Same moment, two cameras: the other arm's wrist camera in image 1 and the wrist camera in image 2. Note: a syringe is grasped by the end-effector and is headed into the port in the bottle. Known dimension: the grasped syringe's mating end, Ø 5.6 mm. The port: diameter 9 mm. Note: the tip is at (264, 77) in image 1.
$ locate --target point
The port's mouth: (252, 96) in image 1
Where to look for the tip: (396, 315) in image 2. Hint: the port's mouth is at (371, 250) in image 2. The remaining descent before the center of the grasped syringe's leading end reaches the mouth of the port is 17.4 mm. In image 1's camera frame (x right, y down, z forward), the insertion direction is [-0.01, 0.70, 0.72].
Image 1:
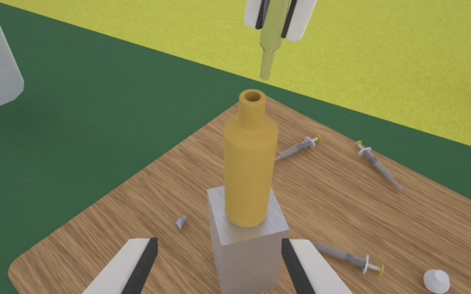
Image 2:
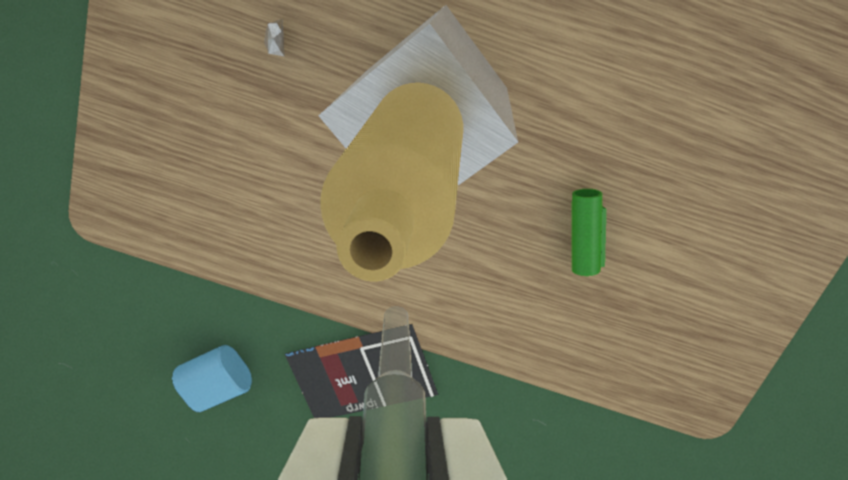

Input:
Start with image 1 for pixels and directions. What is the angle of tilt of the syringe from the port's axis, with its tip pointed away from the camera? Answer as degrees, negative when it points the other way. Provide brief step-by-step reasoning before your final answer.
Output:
Tip at (264, 77)
30 mm back along its center line: (273, 24)
If it were straight, that would be at (269, 17)
The difference has a component of 5.4 px toward the camera
At about 1.06 px/mm, that's 5.4 / 1.06 = 5.1 mm
Its tail end leans asin(5.1 / 30) = 10° that way, so its tip points away from the camera
Final answer: 10
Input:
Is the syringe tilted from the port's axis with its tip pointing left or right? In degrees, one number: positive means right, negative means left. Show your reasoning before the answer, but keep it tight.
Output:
Tip at (264, 77)
30 mm back along its center line: (273, 24)
If it were straight, that would be at (269, 17)
The difference has a component of 4.1 px right
At about 2.39 px/mm, that's 4.1 / 2.39 = 1.7 mm
Its tail end leans asin(1.7 / 30) = 3° that way, so its tip points left
Final answer: -3
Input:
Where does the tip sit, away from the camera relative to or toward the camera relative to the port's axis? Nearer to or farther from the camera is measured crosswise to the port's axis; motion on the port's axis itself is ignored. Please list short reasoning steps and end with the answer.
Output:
Image 1: tip at (264, 77), port at (252, 96)
Image 2: tip at (396, 315), port at (371, 250)
Let g be the gap along the axis, d the offset away from image 1's camera, and s the offset to the right in image 1
s ≈ 5.4 mm
In image 1 it looks 9.6 mm out along the axis: 0.8 g + 0.6 d - 0.01 s = 9.6
In image 2 it looks 9.5 mm out along the axis: 0.44 g - 0.7 d - 0.56 s = 9.5
Solving: g = 17.3 mm, d = -7.0 mm
Final answer: toward
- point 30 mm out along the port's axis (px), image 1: (255, 46)
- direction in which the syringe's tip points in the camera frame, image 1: [-0.05, 0.56, 0.83]
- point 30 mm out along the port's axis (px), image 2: (342, 325)
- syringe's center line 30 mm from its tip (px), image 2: (394, 444)
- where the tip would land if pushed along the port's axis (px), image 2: (406, 274)
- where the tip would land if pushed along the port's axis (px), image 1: (262, 105)
